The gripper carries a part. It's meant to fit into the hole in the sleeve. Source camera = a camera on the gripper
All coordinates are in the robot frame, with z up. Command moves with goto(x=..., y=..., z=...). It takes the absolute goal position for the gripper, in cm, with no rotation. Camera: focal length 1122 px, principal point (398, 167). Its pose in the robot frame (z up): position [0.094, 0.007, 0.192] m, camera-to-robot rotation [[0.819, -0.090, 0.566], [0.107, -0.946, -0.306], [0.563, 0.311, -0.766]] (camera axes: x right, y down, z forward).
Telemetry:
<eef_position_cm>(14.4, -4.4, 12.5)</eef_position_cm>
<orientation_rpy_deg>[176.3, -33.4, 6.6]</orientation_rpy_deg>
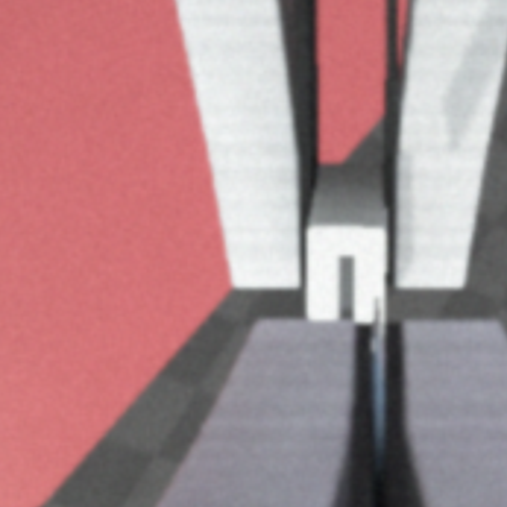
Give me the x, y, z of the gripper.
(14.4, -4.4, 12.5)

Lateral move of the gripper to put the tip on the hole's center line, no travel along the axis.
goto(x=14.1, y=-4.5, z=12.3)
